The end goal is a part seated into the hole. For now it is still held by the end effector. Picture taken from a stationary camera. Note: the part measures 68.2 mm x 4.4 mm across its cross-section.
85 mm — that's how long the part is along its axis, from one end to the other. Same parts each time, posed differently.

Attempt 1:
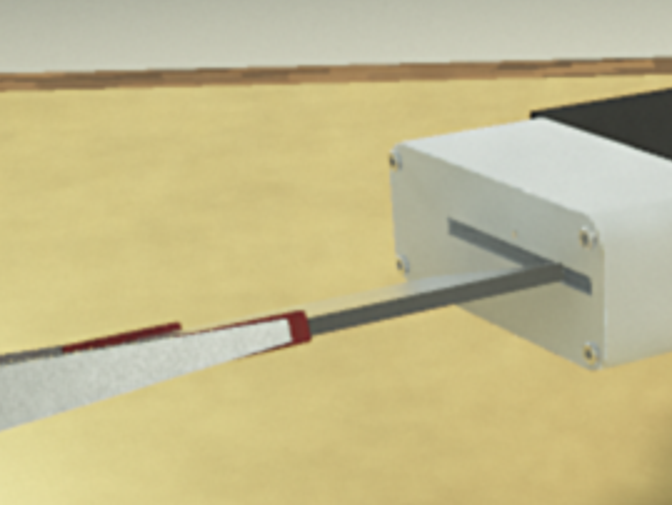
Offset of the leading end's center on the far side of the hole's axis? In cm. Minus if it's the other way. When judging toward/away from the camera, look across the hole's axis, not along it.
0.24
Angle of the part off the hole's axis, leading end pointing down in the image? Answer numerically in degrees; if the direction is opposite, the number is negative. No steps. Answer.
0.0
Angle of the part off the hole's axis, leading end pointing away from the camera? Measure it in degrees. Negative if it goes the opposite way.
0.0
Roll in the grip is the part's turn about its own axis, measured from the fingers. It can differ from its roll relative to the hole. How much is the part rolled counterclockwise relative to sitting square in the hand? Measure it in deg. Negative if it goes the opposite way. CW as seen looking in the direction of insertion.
0.0
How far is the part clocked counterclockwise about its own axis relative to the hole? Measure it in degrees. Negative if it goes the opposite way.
16.7

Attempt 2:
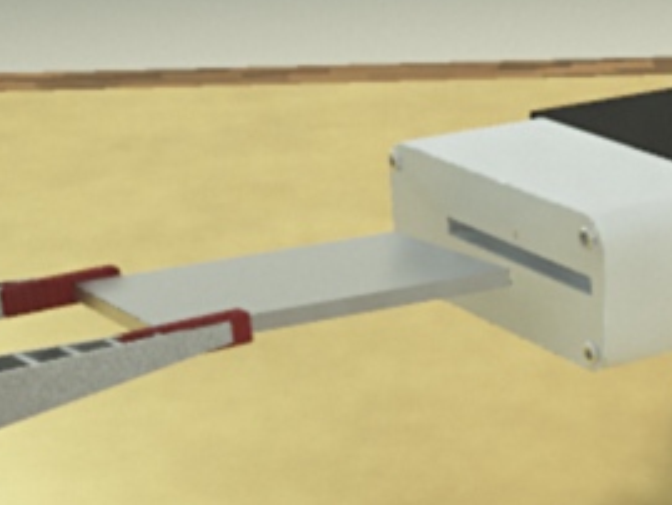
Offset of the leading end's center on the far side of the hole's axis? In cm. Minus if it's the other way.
0.76
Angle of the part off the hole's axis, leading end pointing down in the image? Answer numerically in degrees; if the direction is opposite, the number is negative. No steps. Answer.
1.8
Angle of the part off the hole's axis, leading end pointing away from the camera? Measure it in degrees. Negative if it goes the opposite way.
-4.5
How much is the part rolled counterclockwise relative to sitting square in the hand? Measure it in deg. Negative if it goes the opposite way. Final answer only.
0.0
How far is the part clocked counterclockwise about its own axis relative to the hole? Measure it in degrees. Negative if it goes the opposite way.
5.9

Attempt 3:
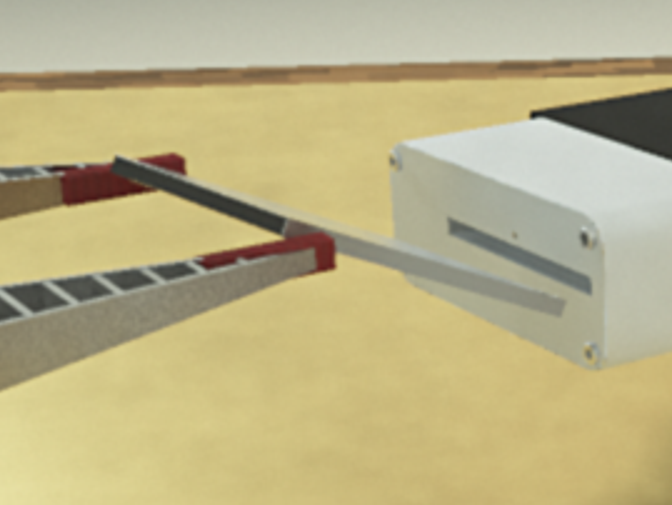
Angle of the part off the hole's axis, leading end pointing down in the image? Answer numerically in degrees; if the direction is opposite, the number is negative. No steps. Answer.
21.1
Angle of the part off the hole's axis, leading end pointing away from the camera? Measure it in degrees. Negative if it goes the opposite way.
17.5
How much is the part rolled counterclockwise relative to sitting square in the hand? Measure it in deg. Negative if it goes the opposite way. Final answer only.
4.0
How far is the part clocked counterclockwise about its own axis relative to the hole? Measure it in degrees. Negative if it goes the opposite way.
0.3

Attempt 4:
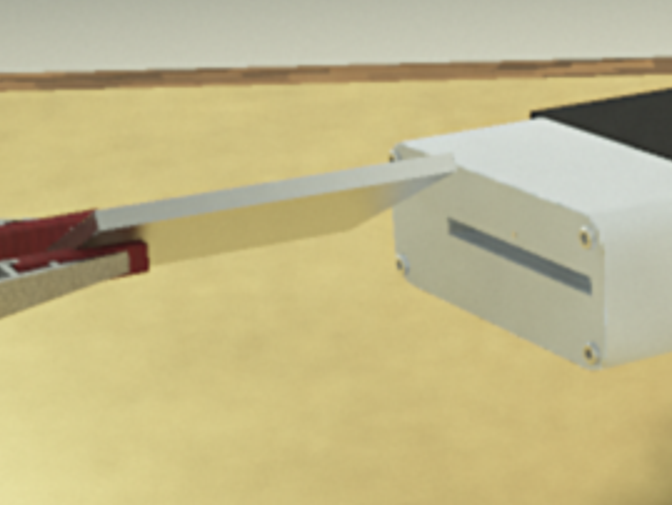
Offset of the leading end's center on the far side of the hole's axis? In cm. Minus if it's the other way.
0.26
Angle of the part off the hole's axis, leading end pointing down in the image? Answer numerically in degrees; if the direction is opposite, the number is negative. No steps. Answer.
0.7
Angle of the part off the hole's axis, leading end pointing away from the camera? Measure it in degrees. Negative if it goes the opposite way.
-1.9
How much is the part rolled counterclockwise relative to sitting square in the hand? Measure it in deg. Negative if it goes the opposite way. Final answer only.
28.8
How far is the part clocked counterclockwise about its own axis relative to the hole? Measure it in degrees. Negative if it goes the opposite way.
25.1

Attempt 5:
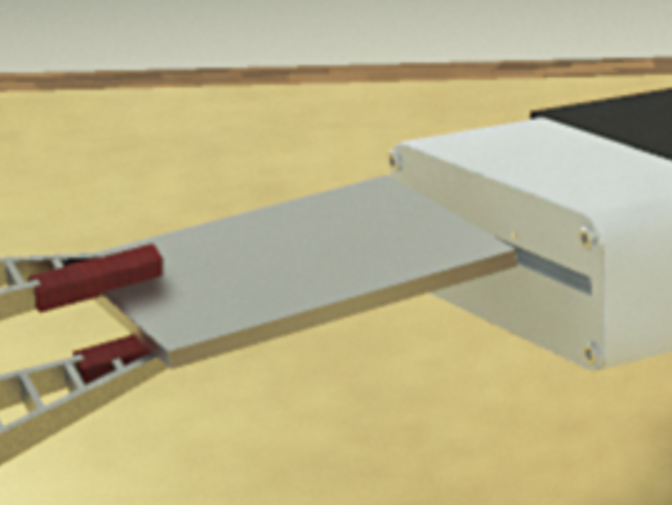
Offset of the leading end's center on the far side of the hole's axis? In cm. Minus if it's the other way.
-0.53
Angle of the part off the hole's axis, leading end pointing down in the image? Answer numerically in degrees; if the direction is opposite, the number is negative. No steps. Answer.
-4.2
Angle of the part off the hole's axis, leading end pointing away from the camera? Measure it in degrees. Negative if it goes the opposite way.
-4.9
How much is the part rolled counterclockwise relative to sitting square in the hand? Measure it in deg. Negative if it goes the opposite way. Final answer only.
23.6
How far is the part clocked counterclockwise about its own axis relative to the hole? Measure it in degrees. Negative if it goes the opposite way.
-2.7

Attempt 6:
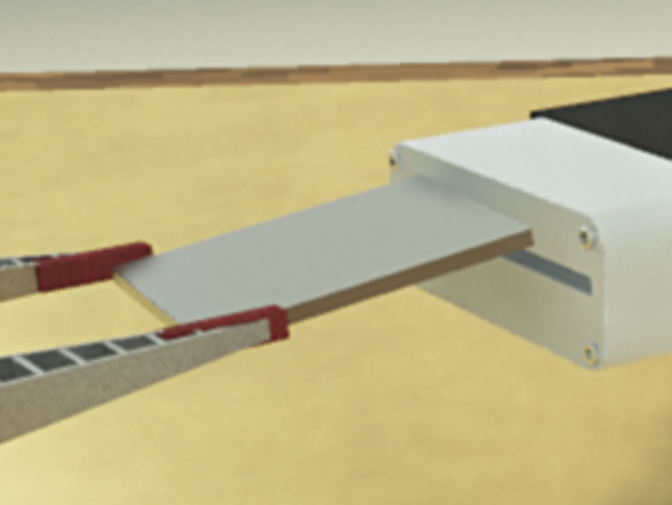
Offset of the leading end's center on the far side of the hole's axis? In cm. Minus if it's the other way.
0.84
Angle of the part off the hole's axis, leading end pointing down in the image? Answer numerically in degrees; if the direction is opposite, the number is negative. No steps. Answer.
-6.0
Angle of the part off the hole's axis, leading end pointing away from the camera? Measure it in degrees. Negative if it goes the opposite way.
-8.4
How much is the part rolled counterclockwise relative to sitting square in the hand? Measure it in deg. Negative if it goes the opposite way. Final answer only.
0.4
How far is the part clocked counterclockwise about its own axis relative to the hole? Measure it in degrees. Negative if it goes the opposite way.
1.8

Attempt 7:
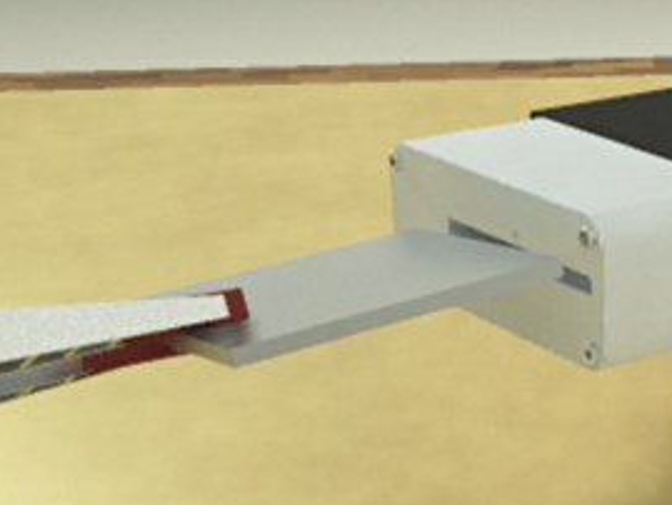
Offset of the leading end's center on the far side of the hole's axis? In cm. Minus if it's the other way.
-0.83
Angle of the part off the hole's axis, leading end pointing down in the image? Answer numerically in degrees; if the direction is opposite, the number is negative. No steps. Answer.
-2.8
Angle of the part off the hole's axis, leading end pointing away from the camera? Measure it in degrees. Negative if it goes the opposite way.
0.5
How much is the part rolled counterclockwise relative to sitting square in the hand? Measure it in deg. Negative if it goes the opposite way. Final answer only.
-22.7
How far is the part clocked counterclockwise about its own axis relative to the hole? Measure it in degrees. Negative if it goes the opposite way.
6.4

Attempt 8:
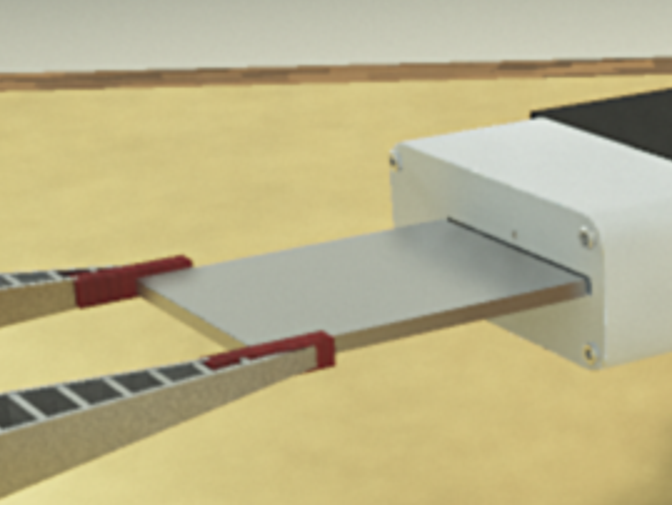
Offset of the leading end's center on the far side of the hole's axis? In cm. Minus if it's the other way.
0.00
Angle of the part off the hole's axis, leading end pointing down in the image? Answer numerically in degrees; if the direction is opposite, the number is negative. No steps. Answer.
0.0
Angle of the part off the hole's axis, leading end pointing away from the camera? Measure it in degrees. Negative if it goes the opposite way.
0.0
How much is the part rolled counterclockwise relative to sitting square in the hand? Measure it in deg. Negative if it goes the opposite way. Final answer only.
0.0
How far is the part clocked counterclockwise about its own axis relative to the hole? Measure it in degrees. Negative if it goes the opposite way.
0.0
